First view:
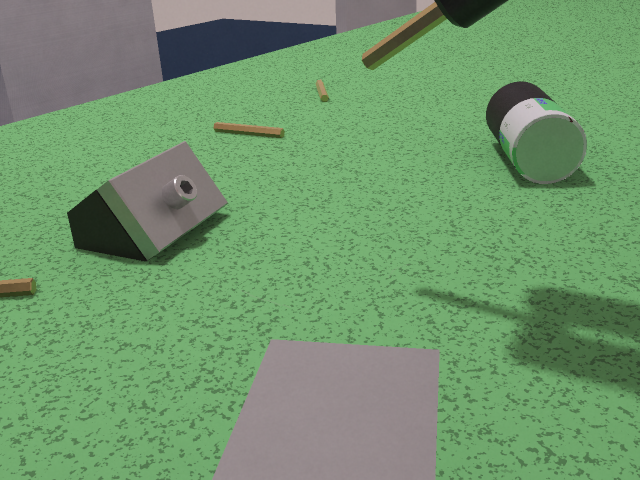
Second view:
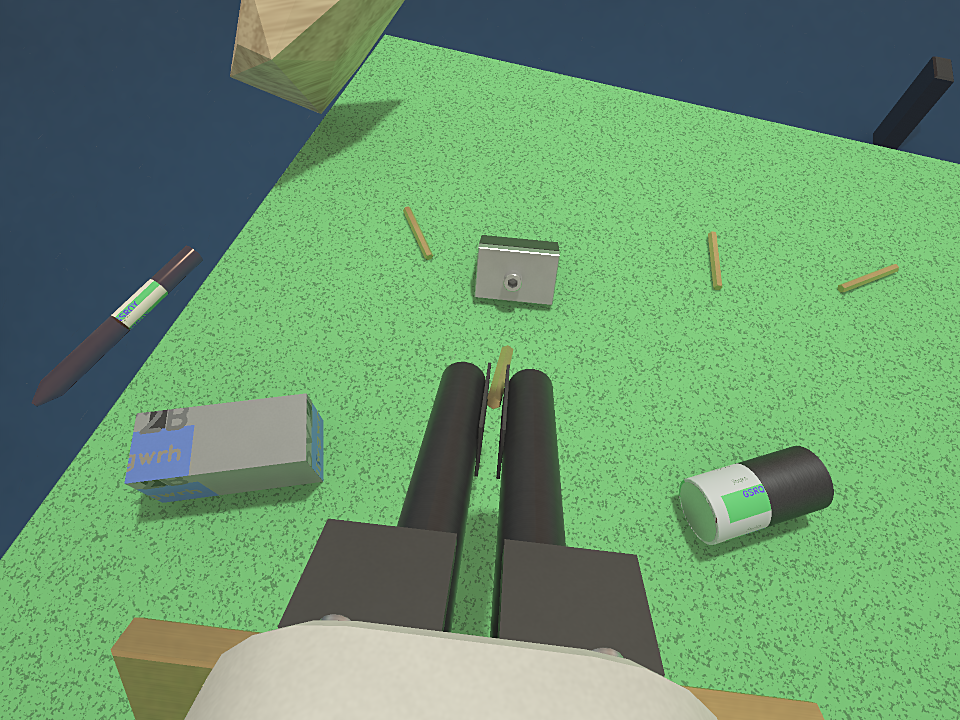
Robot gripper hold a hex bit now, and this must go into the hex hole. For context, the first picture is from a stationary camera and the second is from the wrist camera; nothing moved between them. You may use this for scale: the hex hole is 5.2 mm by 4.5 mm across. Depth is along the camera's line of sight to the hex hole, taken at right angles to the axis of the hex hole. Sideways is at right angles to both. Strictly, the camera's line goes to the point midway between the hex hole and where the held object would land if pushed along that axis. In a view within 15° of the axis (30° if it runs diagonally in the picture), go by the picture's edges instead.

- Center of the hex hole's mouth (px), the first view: [186, 187]
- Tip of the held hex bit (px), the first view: [366, 62]
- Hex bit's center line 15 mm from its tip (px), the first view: [413, 29]
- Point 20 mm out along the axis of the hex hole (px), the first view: [228, 157]
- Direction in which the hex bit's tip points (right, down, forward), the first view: [-0.69, 0.36, 0.63]
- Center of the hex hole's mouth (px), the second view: [512, 283]
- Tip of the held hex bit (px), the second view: [507, 350]
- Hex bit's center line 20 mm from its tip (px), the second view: [500, 377]
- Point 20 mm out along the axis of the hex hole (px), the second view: [511, 297]
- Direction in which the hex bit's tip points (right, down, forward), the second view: [0.16, -0.44, 0.88]
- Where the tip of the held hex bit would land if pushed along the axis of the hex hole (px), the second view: [512, 284]
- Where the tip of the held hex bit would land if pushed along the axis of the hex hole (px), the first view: [188, 189]
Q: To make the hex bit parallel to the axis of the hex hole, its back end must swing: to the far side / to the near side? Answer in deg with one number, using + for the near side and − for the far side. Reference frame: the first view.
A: -4
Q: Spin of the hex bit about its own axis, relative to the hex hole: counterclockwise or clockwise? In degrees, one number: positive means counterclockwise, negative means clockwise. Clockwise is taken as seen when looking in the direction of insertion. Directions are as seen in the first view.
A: 0
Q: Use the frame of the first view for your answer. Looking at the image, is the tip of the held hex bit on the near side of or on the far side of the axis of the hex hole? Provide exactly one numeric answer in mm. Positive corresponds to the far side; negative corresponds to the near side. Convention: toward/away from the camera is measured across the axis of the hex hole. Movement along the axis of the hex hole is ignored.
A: 0.0
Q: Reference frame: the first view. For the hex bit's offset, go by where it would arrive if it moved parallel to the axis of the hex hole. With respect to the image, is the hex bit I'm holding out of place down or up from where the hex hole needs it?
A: down
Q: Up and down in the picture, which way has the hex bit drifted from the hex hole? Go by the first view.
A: Down
